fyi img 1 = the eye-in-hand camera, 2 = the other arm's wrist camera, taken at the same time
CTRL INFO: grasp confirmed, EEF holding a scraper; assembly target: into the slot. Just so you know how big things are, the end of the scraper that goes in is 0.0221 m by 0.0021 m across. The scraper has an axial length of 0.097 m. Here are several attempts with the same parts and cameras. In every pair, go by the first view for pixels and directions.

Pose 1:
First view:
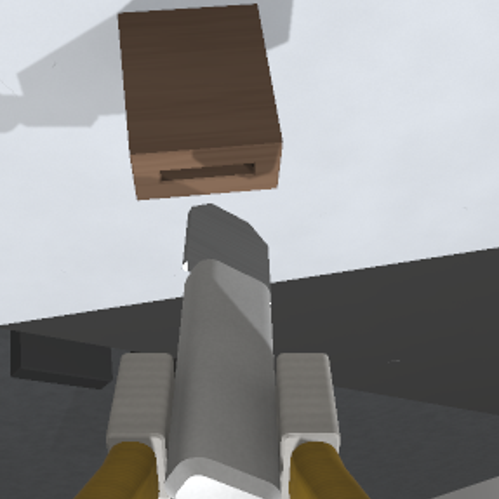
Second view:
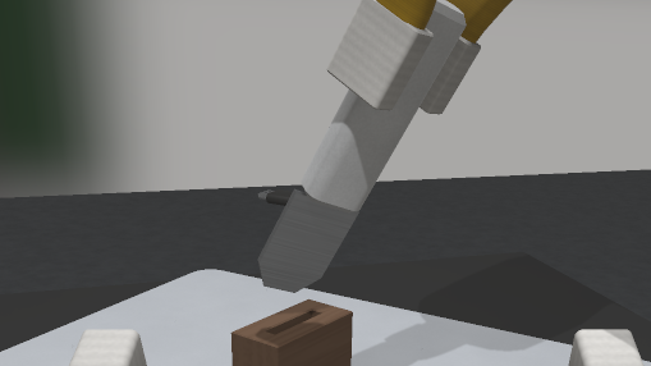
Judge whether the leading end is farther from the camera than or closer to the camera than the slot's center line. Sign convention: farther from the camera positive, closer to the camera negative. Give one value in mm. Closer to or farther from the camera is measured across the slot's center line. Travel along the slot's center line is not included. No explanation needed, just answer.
+2.9
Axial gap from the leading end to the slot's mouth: 11.6 mm

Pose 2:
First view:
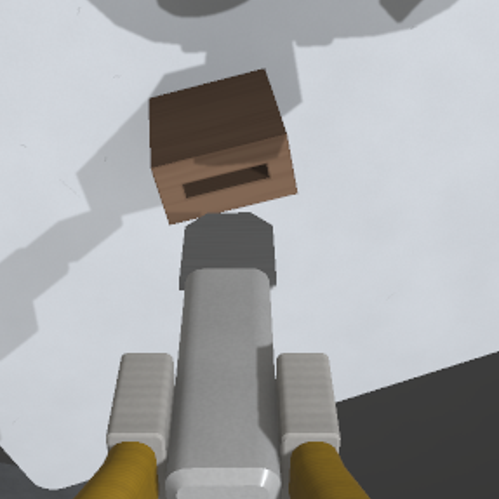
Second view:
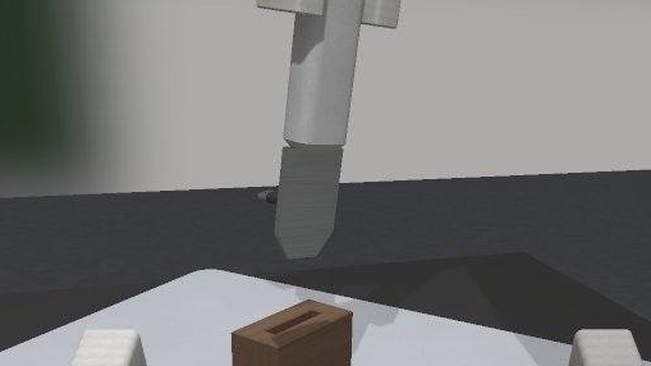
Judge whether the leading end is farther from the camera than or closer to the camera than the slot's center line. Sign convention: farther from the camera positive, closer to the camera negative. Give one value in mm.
-2.4
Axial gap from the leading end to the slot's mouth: 21.7 mm
